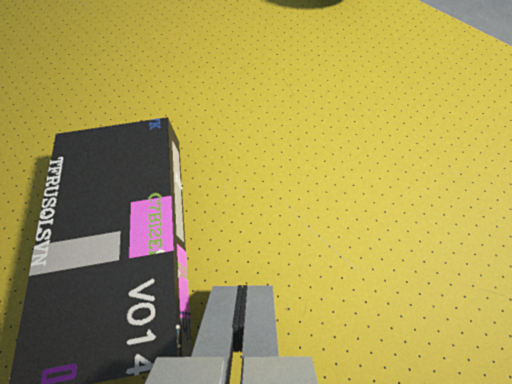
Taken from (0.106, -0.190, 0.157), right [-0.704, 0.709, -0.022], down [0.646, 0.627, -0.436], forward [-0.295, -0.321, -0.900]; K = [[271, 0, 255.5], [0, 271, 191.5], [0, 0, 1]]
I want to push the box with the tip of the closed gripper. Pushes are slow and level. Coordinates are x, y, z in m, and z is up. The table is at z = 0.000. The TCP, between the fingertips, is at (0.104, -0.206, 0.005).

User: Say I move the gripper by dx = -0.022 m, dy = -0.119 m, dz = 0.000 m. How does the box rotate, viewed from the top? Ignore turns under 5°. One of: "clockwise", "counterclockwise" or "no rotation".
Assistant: counterclockwise
